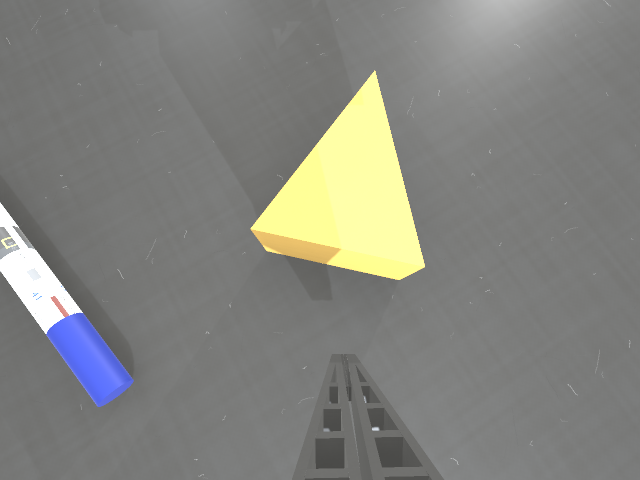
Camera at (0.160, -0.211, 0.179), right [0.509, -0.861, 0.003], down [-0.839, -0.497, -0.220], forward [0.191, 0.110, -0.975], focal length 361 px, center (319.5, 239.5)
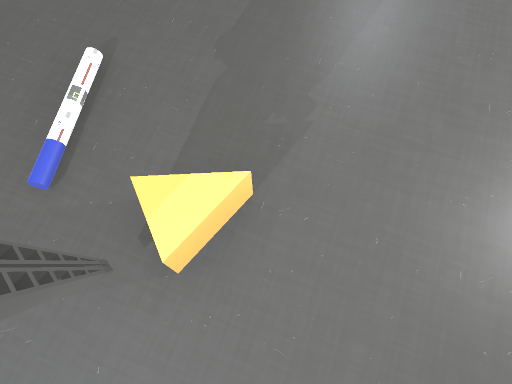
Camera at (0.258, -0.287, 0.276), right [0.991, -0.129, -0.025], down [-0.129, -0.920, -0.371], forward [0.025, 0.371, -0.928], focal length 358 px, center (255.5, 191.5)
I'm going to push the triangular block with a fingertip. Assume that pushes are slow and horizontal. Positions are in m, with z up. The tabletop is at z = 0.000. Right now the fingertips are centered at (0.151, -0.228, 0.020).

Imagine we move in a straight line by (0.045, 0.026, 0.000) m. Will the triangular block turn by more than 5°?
No

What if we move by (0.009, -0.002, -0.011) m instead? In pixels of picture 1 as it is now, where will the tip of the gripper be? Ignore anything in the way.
(356, 342)

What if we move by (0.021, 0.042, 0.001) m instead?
(283, 267)
